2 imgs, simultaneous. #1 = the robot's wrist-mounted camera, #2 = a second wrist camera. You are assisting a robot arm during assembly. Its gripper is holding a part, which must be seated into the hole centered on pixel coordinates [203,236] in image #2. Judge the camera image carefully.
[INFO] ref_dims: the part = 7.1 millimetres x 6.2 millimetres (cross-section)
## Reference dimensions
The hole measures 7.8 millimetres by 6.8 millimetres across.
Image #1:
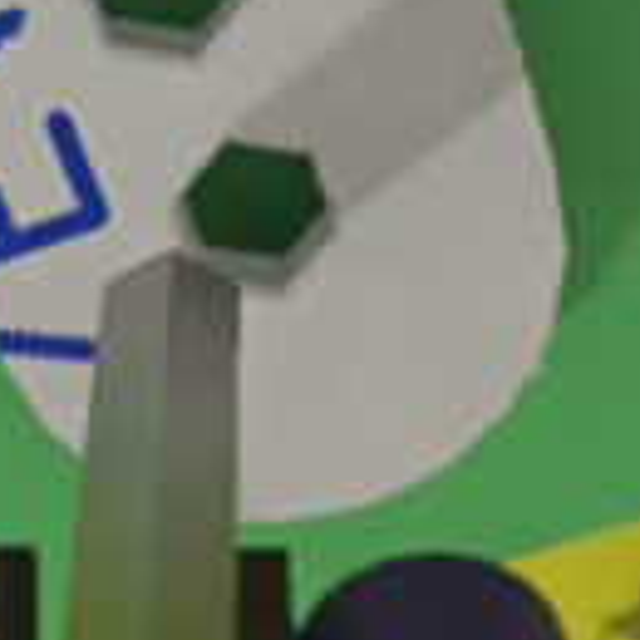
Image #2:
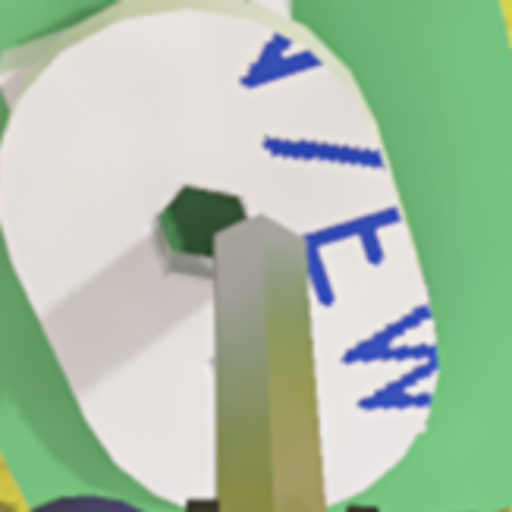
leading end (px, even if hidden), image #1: [171, 318]
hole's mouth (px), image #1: [255, 219]
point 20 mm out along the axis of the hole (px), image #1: [263, 416]
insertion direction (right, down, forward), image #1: [-0.01, -0.61, 0.79]
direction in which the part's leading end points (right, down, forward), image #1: [0.01, -0.58, 0.82]
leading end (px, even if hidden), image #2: [258, 257]
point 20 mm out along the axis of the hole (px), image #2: [198, 378]
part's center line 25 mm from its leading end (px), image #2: [267, 468]
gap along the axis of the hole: 6.7 mm
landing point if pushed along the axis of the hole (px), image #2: [258, 214]
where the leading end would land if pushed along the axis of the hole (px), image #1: [173, 256]
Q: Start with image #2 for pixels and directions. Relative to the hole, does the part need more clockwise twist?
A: No.
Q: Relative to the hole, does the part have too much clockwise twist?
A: Yes.
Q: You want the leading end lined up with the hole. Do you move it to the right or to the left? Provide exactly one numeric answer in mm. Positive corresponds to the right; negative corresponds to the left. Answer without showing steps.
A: -3.9
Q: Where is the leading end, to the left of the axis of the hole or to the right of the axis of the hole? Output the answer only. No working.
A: right
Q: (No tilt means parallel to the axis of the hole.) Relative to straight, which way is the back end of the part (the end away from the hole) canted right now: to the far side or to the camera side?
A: Far side
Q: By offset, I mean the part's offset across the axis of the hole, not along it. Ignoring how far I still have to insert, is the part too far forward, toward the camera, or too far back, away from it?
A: It's too far forward.
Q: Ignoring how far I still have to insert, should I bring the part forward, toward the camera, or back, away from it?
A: I should bring it back.
